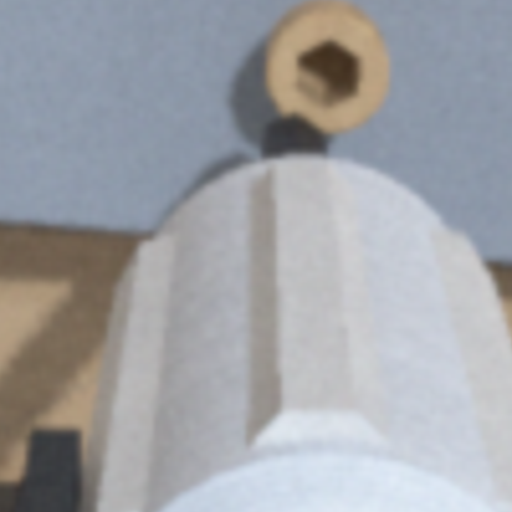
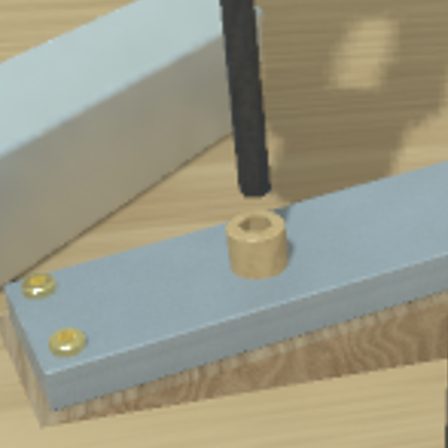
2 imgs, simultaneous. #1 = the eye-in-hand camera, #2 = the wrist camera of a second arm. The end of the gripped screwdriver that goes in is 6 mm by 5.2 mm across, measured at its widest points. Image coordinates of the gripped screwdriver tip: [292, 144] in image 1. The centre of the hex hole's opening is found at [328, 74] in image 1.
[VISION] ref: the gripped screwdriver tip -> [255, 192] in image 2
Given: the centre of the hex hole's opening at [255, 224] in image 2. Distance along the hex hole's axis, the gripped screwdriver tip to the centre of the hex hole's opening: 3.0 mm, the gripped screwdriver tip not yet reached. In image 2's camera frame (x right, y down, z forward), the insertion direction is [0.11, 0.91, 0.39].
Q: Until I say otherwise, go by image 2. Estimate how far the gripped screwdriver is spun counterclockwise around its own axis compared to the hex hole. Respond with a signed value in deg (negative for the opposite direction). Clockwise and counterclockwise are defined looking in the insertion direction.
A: -1
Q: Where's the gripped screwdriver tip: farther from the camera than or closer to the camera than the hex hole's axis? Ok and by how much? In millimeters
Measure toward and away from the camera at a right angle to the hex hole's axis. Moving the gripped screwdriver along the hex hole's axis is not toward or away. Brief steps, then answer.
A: Leading end at [255, 192], hex hole at [255, 224]
Gap along the axis ≈ 3.0 mm
Pushed straight in, it lands at [256, 206]
Its miss has a component of 17.2 px farther from the camera
Scale that way ≈ 2.74 px/mm
Offset = 17.2 / 2.74 = 6.3 mm
Answer: 6.3 mm farther
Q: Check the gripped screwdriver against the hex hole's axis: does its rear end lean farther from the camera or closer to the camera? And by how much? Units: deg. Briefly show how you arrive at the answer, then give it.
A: Leading end at [255, 192]
30 mm back along its center line: [240, 39]
If it were straight, that would be at [239, 40]
The difference has a component of 0.4 px farther from the camera
At about 2.19 px/mm, that's 0.4 / 2.19 = 0.2 mm
Its rear end leans asin(0.2 / 30) = 0° that way
Answer: 0°
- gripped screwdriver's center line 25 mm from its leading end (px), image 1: [296, 214]
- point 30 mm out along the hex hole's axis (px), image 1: [342, 148]
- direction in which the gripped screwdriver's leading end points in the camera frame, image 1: [0.00, -0.14, 0.99]
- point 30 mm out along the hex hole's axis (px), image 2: [239, 70]
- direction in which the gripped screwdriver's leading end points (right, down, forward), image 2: [0.11, 0.92, 0.38]
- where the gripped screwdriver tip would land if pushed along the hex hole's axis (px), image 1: [291, 136]
